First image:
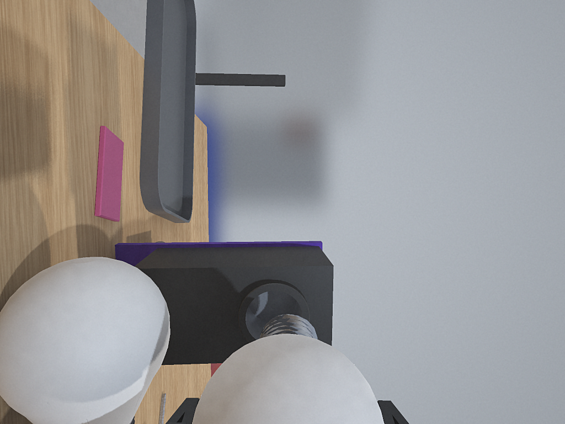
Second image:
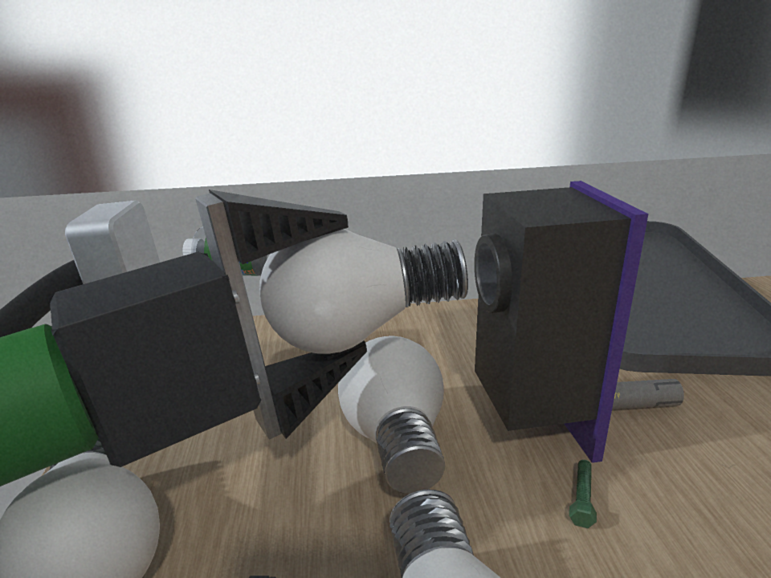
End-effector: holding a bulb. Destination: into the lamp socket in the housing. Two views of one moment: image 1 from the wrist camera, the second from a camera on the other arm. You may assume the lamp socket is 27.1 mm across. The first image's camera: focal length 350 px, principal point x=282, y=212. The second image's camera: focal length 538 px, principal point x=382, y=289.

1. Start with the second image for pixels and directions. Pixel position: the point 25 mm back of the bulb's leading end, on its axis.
x=402, y=277
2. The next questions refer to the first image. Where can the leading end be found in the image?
x=288, y=340
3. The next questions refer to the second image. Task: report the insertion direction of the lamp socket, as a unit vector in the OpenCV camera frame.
[0.99, -0.09, 0.13]
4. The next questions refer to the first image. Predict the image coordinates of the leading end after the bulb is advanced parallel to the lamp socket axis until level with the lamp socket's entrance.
x=286, y=327
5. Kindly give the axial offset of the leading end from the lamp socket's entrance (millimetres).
13
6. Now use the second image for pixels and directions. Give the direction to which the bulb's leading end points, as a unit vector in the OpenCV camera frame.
[0.99, -0.15, 0.05]
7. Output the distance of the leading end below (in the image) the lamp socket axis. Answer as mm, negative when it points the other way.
-3
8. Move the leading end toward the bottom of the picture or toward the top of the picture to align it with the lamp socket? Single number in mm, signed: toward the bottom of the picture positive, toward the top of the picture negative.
3
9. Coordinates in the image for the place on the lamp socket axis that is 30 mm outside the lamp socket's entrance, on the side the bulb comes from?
x=418, y=280
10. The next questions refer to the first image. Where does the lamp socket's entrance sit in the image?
x=274, y=318
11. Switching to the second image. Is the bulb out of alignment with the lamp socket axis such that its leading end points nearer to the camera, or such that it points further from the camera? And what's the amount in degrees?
4° nearer
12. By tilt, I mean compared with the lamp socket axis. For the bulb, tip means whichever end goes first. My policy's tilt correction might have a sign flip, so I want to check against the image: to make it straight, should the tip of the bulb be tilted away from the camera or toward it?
The tip should be tilted away from the camera.
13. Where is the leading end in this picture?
x=460, y=268
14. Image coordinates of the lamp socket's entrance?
x=486, y=274
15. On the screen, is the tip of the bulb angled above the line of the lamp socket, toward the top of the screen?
Yes
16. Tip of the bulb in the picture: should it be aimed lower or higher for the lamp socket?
lower
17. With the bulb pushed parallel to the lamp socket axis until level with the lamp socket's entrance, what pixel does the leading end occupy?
x=490, y=266
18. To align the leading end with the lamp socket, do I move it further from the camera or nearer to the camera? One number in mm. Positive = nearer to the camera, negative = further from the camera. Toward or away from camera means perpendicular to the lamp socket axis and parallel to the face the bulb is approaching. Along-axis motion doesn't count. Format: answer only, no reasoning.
-7
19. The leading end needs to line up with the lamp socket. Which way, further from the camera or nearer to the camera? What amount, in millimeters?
7 mm further
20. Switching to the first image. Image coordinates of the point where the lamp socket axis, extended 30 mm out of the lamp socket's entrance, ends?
x=277, y=351
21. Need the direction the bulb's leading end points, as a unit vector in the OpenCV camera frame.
[0.02, -0.08, 1.00]
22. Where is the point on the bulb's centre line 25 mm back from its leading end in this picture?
x=288, y=371
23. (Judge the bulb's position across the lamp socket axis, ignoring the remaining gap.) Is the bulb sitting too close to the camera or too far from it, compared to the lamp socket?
Too far
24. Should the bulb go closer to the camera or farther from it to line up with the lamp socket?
Closer
